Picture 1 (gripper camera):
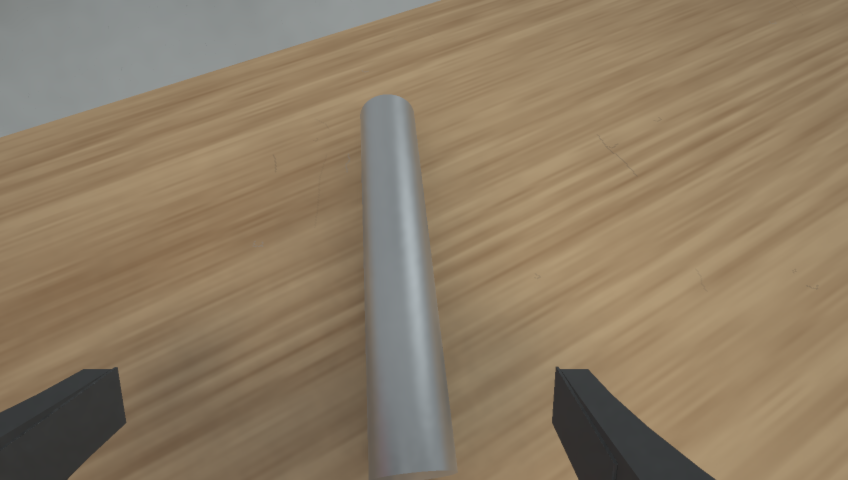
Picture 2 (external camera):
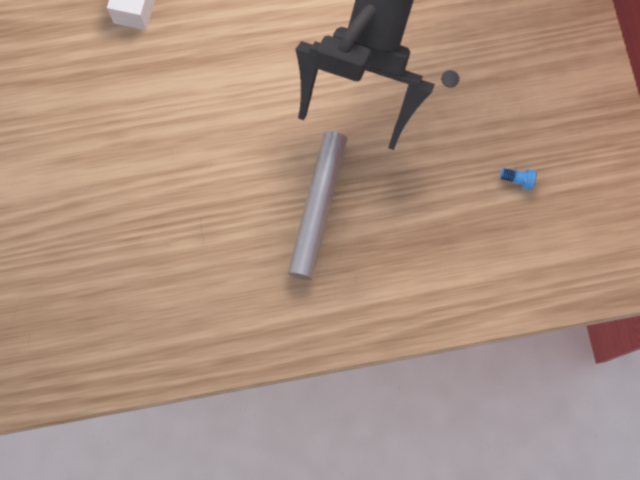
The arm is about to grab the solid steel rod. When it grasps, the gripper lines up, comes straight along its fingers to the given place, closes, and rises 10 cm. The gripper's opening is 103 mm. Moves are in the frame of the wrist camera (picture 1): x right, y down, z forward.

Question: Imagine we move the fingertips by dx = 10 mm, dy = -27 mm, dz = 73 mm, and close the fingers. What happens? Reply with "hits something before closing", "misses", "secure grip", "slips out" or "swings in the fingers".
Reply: slips out

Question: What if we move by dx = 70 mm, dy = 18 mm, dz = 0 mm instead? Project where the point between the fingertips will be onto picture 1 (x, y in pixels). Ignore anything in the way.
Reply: (629, 472)

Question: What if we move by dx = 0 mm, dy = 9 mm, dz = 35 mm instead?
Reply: (359, 385)
